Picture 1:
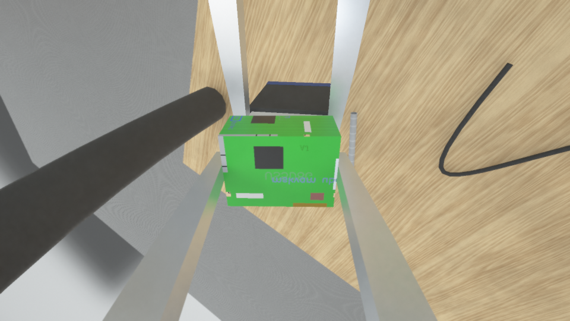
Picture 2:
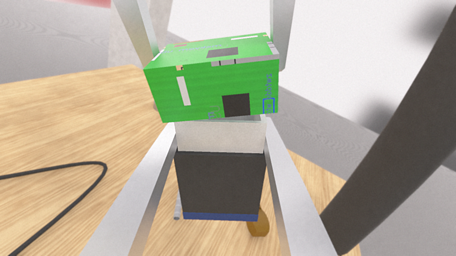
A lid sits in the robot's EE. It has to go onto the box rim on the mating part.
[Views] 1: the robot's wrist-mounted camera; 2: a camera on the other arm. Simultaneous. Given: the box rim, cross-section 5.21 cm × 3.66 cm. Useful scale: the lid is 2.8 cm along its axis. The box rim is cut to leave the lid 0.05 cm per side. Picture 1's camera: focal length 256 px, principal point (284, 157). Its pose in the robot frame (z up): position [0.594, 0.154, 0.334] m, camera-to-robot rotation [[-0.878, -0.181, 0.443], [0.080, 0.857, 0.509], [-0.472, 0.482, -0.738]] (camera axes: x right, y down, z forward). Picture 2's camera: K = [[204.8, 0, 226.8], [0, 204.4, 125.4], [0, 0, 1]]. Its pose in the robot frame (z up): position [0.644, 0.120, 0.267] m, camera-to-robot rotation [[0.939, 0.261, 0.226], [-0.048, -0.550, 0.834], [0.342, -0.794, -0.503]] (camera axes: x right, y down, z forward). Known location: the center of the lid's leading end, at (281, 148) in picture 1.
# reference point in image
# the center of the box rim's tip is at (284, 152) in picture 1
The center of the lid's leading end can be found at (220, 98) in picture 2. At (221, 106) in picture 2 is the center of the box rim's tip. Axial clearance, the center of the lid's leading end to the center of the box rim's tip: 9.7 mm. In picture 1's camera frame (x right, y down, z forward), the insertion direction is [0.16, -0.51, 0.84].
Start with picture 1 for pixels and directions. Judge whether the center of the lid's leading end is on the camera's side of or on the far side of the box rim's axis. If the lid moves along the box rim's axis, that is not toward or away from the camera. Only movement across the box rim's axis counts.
camera's side

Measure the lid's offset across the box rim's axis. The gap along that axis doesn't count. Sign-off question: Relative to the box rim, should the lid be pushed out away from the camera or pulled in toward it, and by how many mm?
Out away from the camera, 8.3 mm

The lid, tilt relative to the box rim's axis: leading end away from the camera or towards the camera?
away

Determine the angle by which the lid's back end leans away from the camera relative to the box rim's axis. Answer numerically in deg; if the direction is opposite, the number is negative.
-4

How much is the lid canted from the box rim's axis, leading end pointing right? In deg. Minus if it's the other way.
-7

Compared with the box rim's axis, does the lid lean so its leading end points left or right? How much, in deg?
left, 7 degrees

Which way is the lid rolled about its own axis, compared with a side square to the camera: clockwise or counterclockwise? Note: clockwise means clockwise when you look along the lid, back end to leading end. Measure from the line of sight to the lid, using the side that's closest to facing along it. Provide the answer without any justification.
counterclockwise
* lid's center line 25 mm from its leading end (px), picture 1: (280, 171)
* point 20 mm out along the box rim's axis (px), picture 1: (278, 170)
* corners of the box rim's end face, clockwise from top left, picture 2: (186, 93), (260, 95), (267, 123), (173, 120)
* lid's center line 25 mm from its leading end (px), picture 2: (213, 54)
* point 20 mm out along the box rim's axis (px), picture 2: (222, 75)
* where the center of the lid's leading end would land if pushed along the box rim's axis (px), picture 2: (220, 113)
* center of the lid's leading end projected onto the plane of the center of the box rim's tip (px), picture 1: (284, 141)
